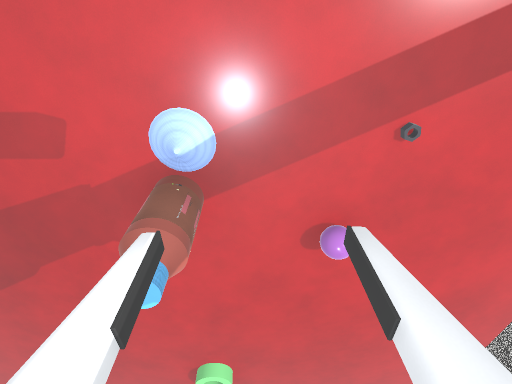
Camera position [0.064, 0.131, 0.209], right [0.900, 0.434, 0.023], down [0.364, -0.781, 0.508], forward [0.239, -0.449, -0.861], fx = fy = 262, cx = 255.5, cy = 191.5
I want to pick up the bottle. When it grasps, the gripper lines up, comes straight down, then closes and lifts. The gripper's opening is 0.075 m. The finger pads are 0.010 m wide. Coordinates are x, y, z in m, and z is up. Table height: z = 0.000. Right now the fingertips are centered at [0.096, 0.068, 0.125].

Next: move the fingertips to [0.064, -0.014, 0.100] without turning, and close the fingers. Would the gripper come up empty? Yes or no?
No

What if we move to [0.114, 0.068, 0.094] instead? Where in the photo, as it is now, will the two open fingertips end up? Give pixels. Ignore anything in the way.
[213, 212] and [355, 208]

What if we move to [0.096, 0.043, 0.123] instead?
[149, 273] and [311, 268]

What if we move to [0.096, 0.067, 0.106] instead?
[173, 213] and [331, 209]

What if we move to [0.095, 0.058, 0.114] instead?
[162, 237] and [324, 232]
